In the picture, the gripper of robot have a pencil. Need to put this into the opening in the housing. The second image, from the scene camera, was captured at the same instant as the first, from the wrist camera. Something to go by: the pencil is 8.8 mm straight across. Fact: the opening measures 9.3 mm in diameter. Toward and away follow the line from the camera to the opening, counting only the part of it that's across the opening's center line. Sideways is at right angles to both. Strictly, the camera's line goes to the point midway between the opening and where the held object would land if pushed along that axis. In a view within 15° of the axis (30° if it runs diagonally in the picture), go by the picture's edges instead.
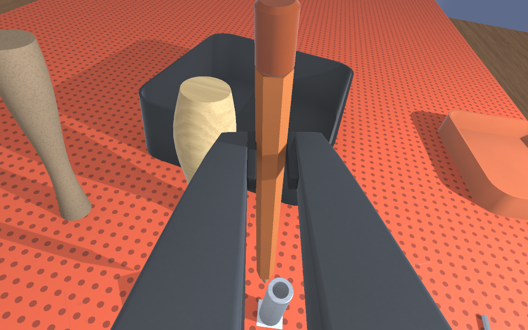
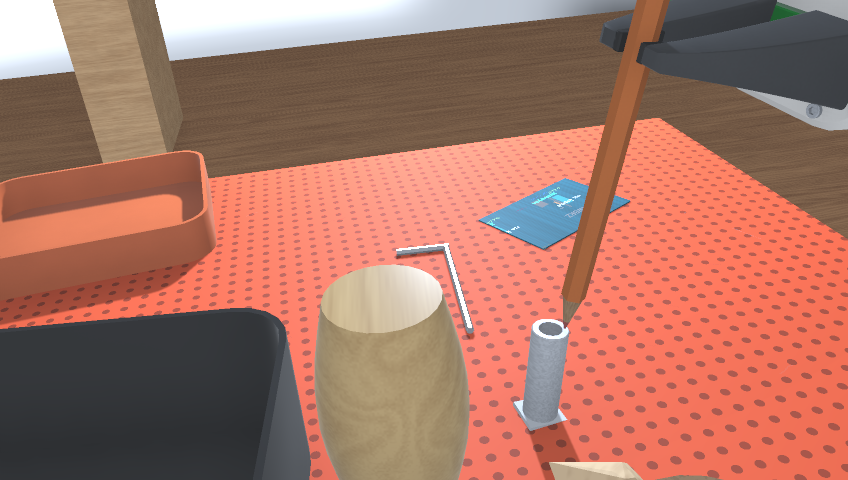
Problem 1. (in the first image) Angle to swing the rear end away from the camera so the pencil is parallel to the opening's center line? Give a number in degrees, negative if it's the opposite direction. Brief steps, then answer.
Leading end at (264, 282)
50 mm back along its center line: (266, 239)
If it were straight, that would be at (279, 236)
The difference has a component of 7.9 px towards the camera
At about 2.1 px/mm, that's 7.9 / 2.1 = 3.8 mm
Its rear end leans asin(3.8 / 50) = 4° that way, so its leading end points away from the camera
So: 4
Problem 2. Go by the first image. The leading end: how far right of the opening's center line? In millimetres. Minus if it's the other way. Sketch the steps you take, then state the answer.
Leading end at (264, 282), opening at (280, 290)
Gap along the axis ≈ 7.0 mm
Pushed straight in, it lands at (263, 287)
Its miss has a component of 17.4 px left
Scale that way ≈ 1.84 px/mm
Offset = 17.4 / 1.84 = 9.5 mm
So: -9.5
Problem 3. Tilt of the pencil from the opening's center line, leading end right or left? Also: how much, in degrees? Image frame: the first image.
5° right
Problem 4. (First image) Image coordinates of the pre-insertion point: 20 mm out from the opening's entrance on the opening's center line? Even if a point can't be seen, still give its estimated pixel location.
(287, 275)
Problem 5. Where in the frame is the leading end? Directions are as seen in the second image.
(564, 328)
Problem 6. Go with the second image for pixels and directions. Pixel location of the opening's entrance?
(550, 328)
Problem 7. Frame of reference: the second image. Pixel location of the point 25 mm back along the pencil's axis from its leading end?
(579, 273)
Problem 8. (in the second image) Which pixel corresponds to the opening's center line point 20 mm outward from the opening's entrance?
(556, 284)
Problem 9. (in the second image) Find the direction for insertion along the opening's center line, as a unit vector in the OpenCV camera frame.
[-0.02, 0.89, 0.46]
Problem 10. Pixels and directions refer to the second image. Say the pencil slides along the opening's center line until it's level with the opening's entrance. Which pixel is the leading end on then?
(562, 343)
